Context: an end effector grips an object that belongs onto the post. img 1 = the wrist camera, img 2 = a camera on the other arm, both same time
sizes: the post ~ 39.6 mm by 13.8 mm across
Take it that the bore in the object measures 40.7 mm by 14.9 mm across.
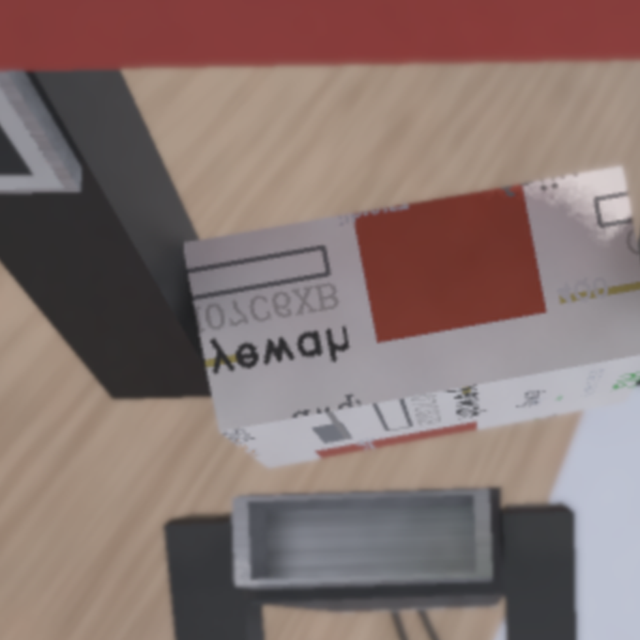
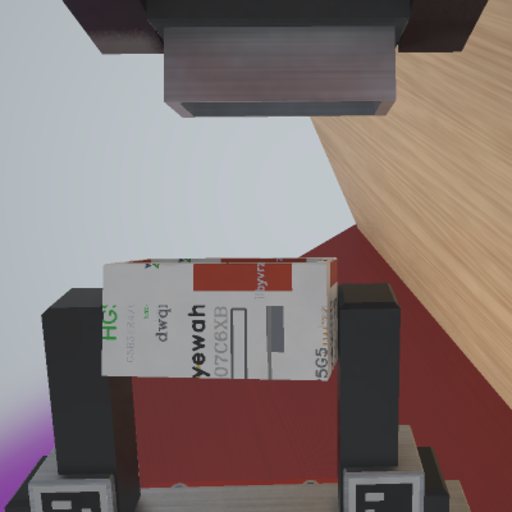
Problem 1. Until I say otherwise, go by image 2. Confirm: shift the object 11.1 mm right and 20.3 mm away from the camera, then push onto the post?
Not yet. That move goes the wrong way. Twist the object 9 deg clockwise, as seen from its rear end. Shift the object 11.1 mm right and 20.3 mm toward the camera. Then push it straight on.
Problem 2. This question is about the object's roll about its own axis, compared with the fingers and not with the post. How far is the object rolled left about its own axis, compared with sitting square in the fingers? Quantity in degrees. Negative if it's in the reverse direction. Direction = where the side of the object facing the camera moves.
9
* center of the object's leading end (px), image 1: [433, 359]
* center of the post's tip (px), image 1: [362, 537]
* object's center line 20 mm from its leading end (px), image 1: [423, 304]
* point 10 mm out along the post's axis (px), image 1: [353, 530]
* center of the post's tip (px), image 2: [282, 109]
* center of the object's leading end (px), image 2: [226, 260]
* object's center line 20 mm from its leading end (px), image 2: [226, 356]
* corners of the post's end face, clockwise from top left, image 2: [163, 101], [396, 99], [385, 115], [182, 117]
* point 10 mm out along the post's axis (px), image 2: [283, 163]
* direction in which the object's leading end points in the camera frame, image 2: [-0.01, -1.00, 0.06]
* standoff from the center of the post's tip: 28.4 mm
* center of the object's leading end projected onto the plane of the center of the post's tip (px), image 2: [226, 128]
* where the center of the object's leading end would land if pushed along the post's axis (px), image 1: [443, 411]
